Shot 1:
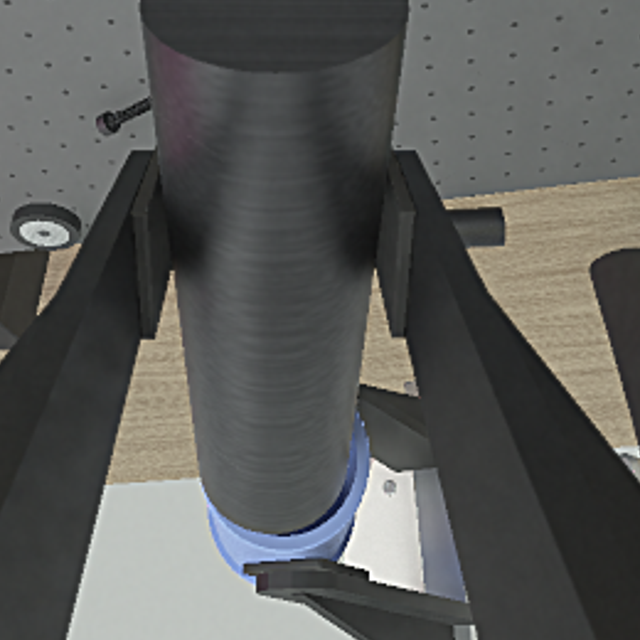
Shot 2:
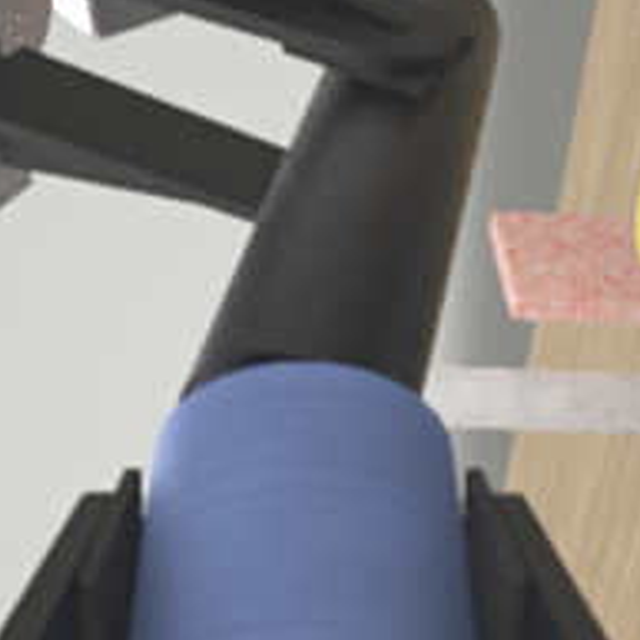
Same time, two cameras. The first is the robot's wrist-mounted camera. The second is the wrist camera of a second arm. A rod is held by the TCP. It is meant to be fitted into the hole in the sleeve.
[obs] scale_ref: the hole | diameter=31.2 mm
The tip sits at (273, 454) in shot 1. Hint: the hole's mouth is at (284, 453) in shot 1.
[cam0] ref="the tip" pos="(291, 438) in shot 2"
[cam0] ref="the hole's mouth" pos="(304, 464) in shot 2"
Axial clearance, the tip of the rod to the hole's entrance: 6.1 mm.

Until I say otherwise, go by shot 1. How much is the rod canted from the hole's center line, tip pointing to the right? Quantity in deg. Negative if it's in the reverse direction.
0
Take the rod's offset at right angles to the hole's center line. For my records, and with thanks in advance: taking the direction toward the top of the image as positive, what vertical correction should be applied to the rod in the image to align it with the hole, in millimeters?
+1.7 mm
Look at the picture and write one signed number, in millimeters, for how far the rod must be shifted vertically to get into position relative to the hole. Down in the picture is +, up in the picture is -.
-1.7 mm
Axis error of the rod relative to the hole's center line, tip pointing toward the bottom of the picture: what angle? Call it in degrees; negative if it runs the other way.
13
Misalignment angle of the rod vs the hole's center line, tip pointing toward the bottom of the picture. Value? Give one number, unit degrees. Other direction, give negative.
13
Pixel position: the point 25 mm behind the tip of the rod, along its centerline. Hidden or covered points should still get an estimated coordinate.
(273, 387)
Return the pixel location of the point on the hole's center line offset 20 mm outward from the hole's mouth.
(286, 427)
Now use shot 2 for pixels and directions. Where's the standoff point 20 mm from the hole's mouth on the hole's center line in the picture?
(304, 349)
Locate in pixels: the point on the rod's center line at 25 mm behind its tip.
(333, 311)
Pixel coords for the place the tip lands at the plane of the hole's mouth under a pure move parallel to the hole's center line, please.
(291, 476)
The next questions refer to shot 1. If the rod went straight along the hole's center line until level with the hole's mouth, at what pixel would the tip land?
(273, 462)
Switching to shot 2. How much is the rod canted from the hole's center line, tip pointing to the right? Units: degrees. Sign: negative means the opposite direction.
-13
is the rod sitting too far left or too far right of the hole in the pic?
too far left
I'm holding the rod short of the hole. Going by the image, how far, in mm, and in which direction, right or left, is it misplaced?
1.6 mm, left
